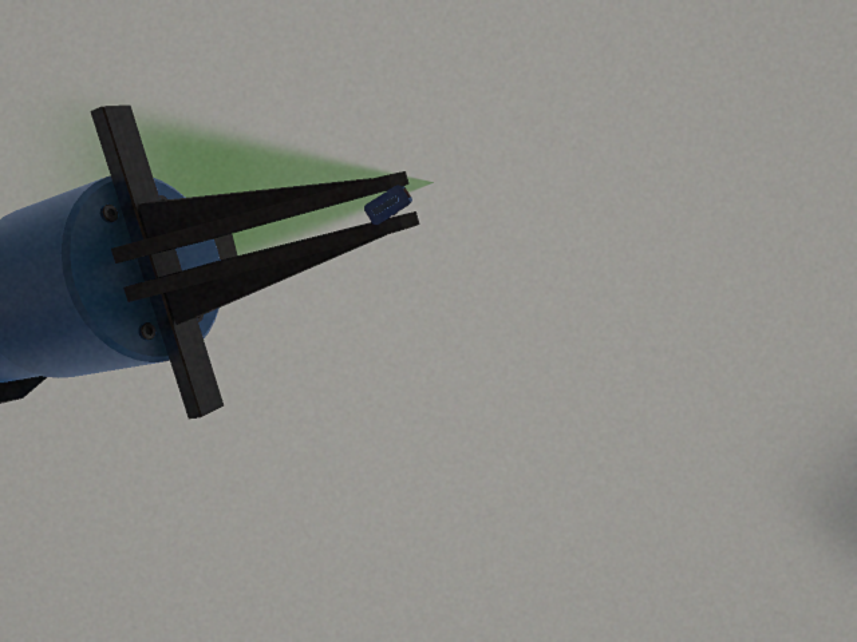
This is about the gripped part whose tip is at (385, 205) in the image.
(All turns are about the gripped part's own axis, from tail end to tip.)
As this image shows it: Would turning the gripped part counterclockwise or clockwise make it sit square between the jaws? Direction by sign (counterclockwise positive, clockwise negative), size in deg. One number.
-16.8
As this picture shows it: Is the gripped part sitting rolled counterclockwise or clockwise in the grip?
Counterclockwise
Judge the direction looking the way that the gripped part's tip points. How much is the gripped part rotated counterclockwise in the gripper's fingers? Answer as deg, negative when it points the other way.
-16.8
